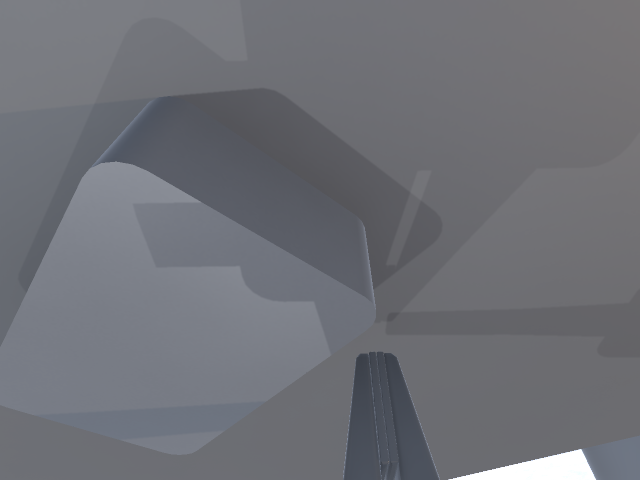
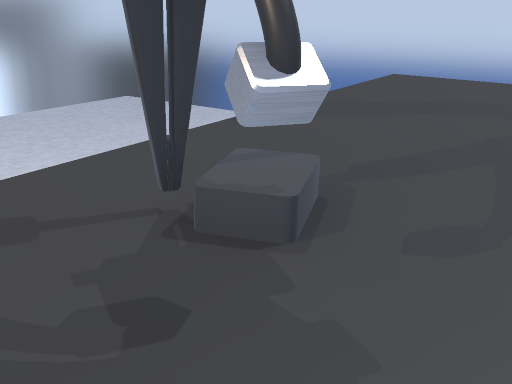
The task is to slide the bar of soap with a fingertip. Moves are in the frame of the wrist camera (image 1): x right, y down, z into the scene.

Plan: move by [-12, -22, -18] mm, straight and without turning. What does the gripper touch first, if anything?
The bar of soap

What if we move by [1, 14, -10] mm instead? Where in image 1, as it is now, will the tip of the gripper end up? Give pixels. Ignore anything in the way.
[382, 426]

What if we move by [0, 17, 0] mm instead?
[374, 422]
